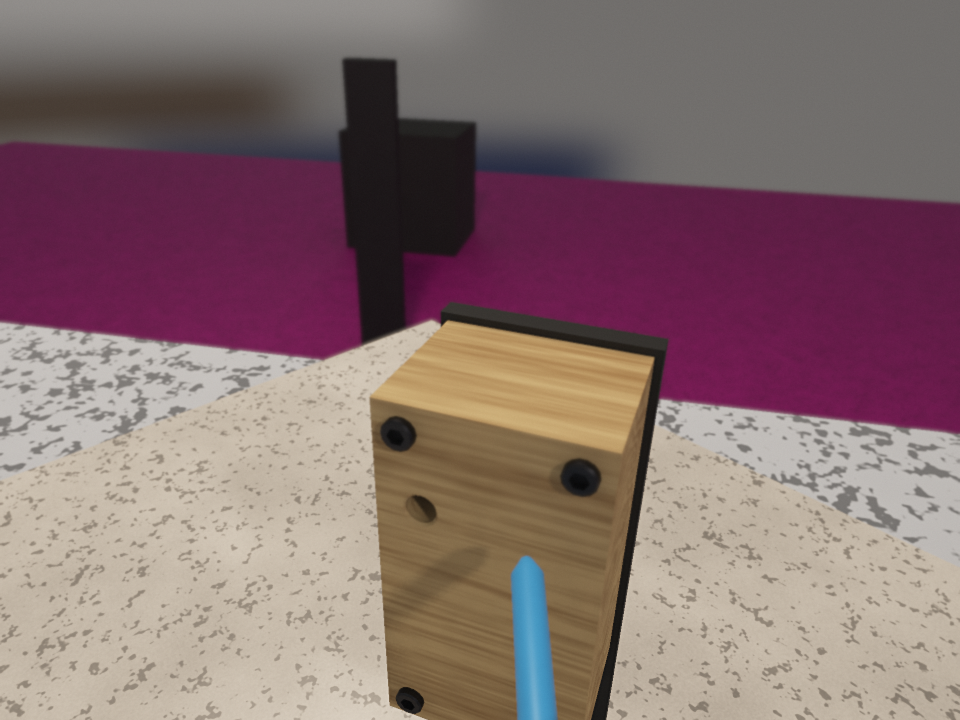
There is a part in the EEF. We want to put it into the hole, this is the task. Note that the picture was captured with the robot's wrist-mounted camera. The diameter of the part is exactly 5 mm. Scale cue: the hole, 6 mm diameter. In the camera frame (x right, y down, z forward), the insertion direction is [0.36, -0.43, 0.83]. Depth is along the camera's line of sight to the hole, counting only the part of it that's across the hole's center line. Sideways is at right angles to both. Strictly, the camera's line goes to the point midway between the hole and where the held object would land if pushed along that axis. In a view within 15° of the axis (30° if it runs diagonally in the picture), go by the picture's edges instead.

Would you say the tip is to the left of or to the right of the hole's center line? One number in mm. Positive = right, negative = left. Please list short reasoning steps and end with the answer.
Tip at (526, 560), hole at (419, 510)
Gap along the axis ≈ 7.5 mm
Pushed straight in, it lands at (540, 529)
Its miss has a component of 113.4 px right
Scale that way ≈ 5.91 px/mm
Offset = 113.4 / 5.91 = 19.2 mm
Answer: 19.2

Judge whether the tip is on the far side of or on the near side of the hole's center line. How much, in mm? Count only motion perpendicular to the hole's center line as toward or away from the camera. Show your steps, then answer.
Tip at (526, 560), hole at (419, 510)
Gap along the axis ≈ 7.5 mm
Pushed straight in, it lands at (540, 529)
Its miss has a component of 46.4 px to the near side
Scale that way ≈ 4.25 px/mm
Offset = 46.4 / 4.25 = 10.9 mm
Answer: 10.9 mm to the near side

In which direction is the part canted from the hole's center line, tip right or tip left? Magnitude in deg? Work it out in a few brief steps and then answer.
Tip at (526, 560)
20 mm back along its center line: (534, 681)
If it were straight, that would be at (480, 662)
The difference has a component of 57.6 px right
At about 7.81 px/mm, that's 57.6 / 7.81 = 7.4 mm
Its back end leans asin(7.4 / 20) = 22° that way, so its tip points left
Answer: 22° left

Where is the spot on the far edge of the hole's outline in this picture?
(414, 521)

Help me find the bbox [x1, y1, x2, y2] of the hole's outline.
[404, 496, 435, 524]

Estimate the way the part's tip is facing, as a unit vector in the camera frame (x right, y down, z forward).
[0.00, -0.56, 0.83]

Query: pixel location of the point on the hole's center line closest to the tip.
(400, 538)
